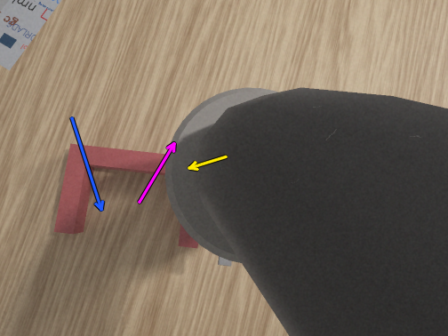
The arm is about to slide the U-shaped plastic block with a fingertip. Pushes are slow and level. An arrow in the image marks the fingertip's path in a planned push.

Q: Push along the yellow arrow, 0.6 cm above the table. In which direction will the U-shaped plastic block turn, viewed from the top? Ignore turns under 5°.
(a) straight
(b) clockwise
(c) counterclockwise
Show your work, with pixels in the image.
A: The push goes from (226, 156) to (189, 167).
In the image, it goes mostly left.
The center of mass is at (136, 182).
The push's line passes through the center of mass.
Pushing left, through the center of mass, slides it with almost no turn.
Answer: a
